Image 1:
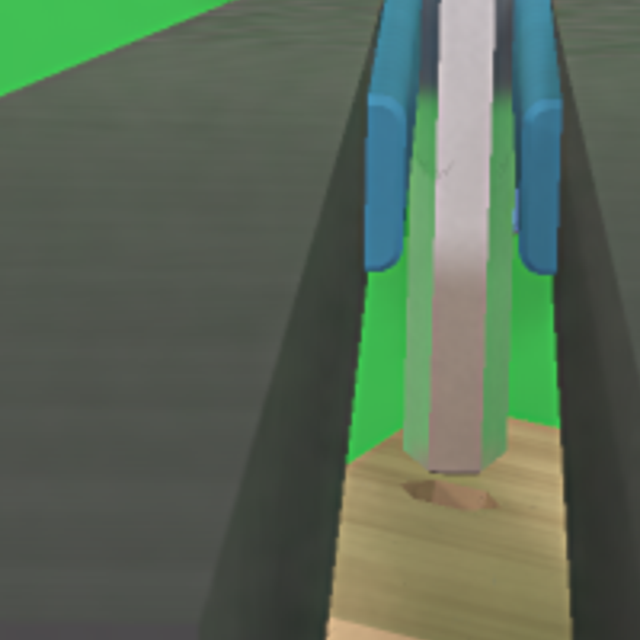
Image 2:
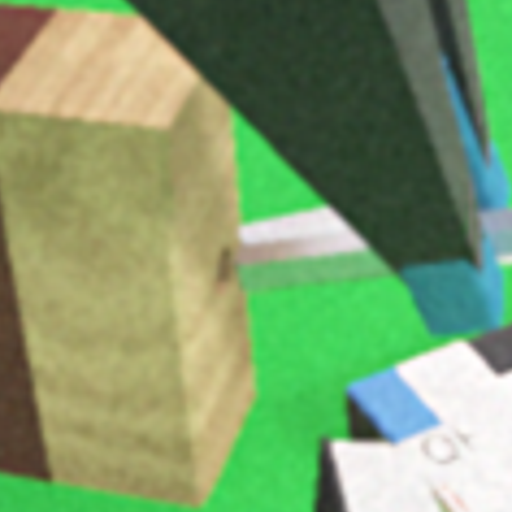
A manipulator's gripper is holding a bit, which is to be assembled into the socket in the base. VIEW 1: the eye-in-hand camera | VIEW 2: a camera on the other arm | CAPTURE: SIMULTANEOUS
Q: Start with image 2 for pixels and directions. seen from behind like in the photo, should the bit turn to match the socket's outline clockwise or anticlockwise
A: clockwise

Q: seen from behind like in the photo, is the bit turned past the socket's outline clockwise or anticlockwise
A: anticlockwise

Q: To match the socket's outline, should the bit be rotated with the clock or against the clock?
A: with

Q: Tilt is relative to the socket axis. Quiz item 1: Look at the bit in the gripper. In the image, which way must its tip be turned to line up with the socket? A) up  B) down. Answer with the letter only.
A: A

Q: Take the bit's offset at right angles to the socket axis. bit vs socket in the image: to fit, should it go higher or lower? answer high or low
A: low

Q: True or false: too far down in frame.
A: False

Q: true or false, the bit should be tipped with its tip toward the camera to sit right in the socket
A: true

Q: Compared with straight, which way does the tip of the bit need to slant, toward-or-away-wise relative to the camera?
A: Toward the camera

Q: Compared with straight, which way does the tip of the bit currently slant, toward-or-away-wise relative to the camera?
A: Away from the camera
